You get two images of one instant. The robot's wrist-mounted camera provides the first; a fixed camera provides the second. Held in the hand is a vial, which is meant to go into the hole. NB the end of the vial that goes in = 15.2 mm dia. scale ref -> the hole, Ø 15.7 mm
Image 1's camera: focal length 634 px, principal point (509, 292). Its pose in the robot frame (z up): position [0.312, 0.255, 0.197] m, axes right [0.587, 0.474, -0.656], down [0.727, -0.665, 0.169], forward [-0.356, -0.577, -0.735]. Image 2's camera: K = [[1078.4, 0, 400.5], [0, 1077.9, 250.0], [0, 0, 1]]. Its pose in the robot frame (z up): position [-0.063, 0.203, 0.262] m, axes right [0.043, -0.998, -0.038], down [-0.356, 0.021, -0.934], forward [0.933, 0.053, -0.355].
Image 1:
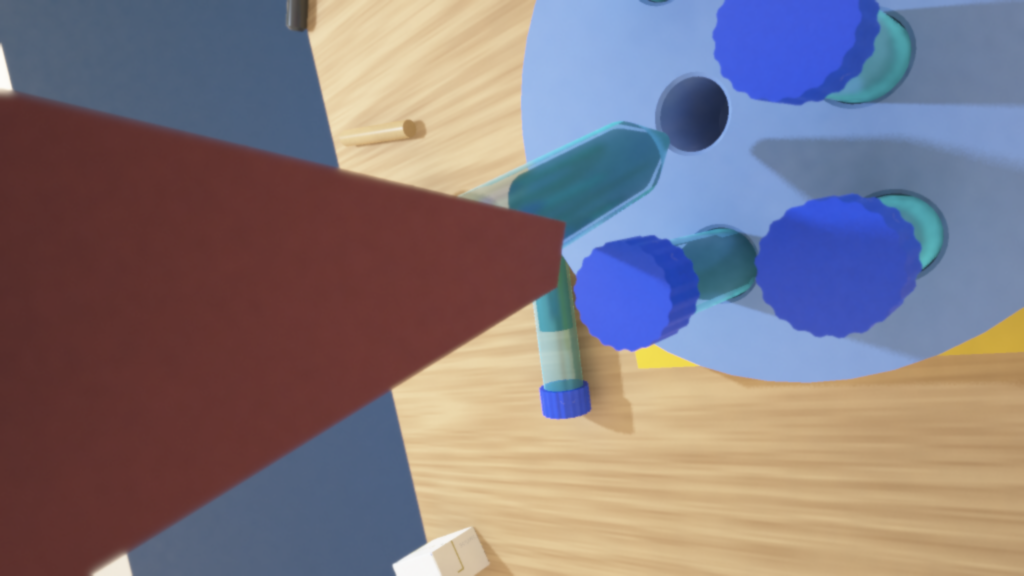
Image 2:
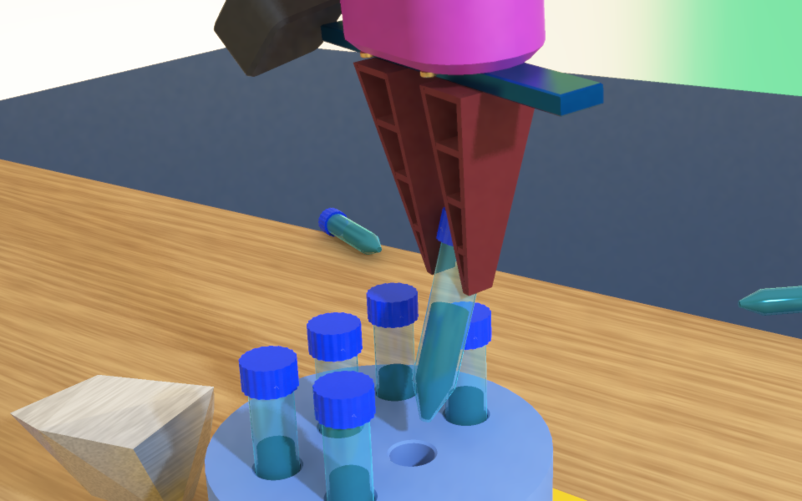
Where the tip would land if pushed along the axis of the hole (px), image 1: (686, 141)
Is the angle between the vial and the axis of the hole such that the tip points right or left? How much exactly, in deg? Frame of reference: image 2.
14° left
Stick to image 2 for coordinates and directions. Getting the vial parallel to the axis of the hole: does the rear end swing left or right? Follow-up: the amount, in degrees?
14° left
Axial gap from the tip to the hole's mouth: 11.2 mm
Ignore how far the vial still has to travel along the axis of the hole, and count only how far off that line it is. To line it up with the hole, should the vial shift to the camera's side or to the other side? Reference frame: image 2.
the camera's side
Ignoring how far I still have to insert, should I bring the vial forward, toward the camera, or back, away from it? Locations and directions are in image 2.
I should bring it forward.
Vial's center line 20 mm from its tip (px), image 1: (607, 171)
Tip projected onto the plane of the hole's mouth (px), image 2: (426, 448)
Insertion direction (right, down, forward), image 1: [0.66, -0.17, 0.74]
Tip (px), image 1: (661, 141)
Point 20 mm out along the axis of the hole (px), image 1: (644, 110)
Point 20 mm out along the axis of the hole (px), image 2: (410, 401)
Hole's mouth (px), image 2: (412, 452)
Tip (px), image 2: (425, 420)
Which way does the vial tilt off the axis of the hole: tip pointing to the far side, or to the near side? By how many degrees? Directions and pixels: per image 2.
9° to the near side
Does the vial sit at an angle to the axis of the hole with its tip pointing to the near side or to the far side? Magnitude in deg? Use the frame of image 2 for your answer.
9° to the near side
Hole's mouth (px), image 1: (691, 114)
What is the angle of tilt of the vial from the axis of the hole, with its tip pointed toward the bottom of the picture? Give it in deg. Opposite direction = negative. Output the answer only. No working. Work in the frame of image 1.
-16
